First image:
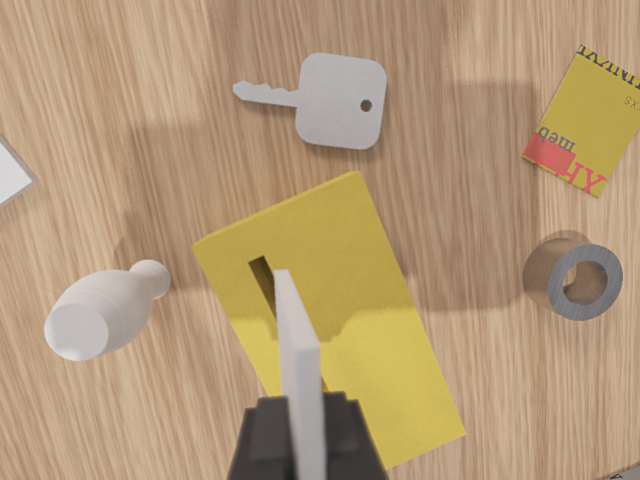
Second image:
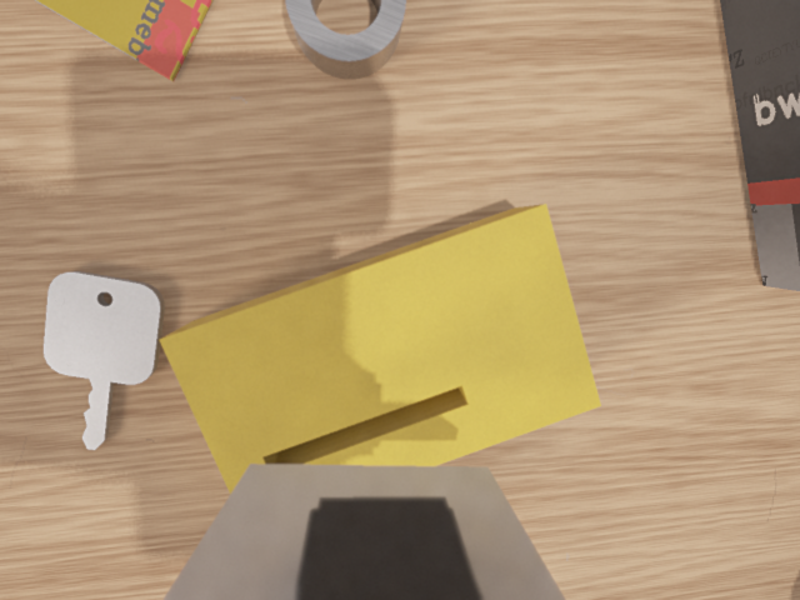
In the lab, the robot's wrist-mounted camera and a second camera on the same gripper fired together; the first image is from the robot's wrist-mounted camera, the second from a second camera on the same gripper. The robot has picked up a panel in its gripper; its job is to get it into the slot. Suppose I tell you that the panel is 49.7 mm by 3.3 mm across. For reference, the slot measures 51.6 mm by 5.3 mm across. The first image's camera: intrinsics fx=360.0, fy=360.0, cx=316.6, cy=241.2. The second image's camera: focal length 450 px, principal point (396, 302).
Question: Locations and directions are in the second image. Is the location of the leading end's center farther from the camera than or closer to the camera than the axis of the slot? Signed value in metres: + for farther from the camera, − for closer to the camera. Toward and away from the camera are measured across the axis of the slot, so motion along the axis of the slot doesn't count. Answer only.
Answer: 0.002
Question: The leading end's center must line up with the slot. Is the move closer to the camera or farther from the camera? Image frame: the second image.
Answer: Closer
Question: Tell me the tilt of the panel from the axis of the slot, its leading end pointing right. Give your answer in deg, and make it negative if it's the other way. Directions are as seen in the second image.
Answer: 1
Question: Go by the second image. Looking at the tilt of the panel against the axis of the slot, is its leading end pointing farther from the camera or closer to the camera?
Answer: Farther
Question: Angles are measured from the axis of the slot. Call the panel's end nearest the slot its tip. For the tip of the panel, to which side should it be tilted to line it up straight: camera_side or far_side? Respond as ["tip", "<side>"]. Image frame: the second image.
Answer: ["tip", "camera_side"]
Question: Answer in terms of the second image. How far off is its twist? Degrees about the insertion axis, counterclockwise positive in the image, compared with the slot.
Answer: -21
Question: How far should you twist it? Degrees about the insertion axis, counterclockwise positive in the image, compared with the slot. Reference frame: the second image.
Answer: +21
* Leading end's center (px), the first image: (286, 363)
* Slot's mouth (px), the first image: (292, 333)
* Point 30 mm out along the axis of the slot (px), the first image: (293, 390)
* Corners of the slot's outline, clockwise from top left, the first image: (247, 262), (263, 254), (333, 399), (318, 406)
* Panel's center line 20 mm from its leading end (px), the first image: (294, 408)
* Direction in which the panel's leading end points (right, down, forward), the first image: [-0.17, -0.14, 0.98]
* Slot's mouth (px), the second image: (366, 430)
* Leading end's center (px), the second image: (370, 472)
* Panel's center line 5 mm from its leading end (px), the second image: (370, 483)
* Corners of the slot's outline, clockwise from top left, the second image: (262, 457), (462, 385), (468, 404), (270, 475)
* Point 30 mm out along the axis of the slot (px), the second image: (368, 505)
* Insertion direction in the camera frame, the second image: [-0.08, -0.17, 0.98]
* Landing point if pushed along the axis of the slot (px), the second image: (369, 436)
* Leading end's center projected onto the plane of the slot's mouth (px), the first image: (286, 336)
